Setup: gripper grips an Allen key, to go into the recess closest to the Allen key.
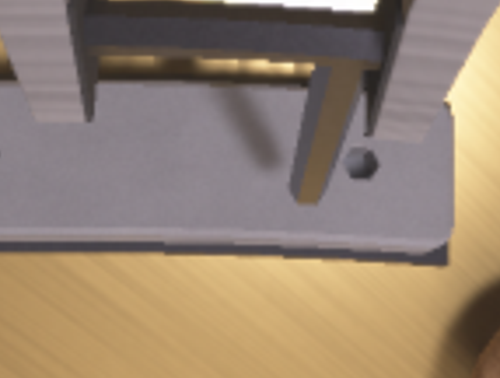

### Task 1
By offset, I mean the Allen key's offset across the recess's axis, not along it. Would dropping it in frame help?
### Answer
No

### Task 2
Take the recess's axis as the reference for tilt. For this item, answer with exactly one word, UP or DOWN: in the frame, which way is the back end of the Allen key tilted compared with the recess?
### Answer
UP

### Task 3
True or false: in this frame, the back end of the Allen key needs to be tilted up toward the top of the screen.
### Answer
False

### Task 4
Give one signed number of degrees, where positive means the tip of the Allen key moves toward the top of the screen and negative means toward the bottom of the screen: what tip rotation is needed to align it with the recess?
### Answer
2

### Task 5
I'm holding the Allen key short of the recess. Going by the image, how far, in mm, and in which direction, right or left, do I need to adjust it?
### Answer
13.7 mm, right

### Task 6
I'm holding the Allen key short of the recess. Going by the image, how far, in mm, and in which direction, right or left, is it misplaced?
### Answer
13.7 mm, left

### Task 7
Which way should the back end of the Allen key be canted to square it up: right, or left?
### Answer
It should be canted right.

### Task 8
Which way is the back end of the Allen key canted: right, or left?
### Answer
It's canted left.

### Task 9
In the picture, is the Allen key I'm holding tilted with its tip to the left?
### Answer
No
